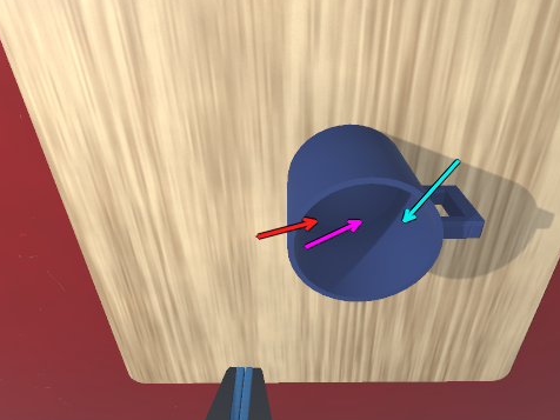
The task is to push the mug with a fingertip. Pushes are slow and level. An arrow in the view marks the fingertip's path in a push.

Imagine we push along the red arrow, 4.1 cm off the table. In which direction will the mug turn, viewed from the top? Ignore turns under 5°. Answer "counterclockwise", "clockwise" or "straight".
straight
